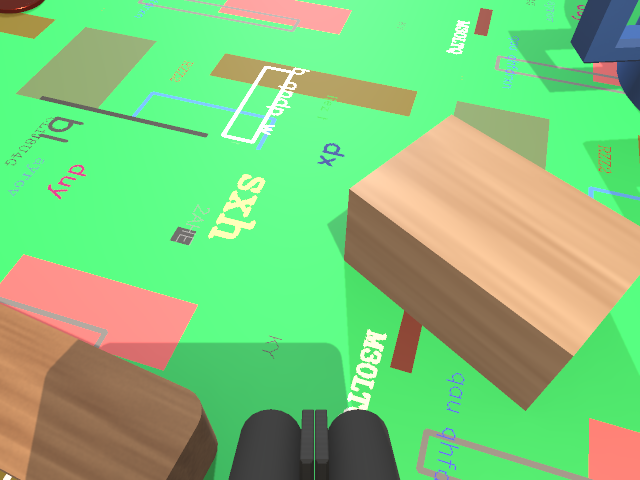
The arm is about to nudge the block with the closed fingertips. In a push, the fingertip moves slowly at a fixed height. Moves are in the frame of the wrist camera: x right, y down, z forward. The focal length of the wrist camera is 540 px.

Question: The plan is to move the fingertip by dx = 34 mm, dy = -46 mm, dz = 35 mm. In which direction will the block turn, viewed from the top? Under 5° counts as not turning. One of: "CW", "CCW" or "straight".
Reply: CW

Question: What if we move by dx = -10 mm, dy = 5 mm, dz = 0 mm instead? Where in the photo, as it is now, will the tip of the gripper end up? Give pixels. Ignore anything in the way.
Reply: [262, 470]
